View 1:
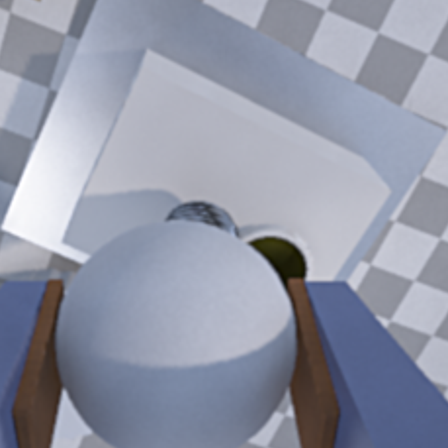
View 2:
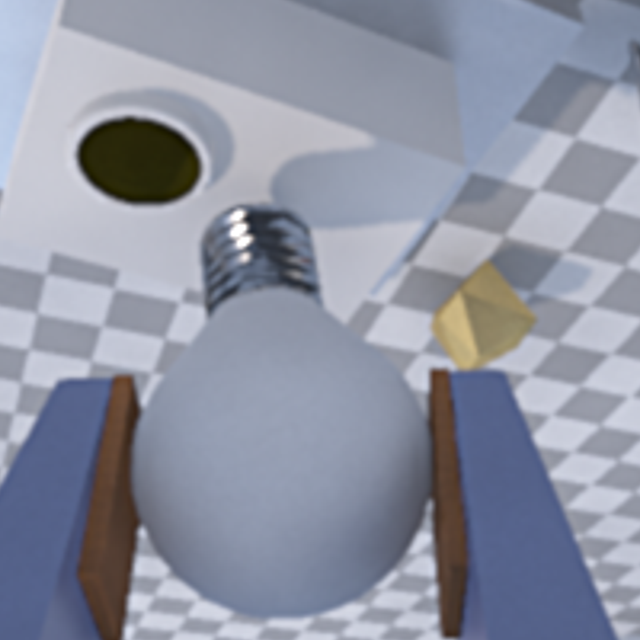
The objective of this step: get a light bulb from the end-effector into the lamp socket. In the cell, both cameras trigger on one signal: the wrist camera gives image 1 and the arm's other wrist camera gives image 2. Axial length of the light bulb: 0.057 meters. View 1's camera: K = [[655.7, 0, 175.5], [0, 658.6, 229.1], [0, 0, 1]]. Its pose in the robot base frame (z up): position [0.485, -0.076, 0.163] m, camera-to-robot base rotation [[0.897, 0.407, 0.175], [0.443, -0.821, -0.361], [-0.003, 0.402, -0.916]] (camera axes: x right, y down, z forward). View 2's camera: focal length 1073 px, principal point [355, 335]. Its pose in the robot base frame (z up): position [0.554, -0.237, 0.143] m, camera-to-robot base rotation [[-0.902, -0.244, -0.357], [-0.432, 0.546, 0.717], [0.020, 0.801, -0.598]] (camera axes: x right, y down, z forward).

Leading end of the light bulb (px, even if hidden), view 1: [199, 235]
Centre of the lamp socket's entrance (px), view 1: [268, 271]
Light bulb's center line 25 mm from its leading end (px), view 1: [186, 294]
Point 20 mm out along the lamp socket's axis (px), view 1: [280, 318]
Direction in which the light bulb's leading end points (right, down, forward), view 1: [0.13, -0.41, 0.90]
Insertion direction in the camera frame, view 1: [0.00, -0.40, 0.92]
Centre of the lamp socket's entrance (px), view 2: [139, 163]
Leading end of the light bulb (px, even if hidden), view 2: [256, 240]
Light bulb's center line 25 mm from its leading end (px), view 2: [273, 376]
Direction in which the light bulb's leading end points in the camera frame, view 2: [-0.15, -0.78, 0.61]
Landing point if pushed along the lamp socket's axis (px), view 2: [257, 215]
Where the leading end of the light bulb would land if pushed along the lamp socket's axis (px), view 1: [199, 226]

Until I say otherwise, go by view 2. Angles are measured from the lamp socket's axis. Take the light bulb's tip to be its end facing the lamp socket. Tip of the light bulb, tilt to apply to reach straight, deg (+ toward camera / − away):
2°

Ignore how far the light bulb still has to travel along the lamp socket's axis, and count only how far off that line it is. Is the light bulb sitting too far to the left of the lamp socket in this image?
No

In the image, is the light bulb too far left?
No

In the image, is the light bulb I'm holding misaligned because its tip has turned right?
No

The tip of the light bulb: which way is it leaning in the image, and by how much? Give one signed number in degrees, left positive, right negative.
7°

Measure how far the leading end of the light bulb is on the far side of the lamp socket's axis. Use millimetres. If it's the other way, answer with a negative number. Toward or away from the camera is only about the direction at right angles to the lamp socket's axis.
8.0

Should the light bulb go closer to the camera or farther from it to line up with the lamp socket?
Closer

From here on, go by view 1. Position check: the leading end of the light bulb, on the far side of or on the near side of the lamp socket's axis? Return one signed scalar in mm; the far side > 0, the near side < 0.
-14.1
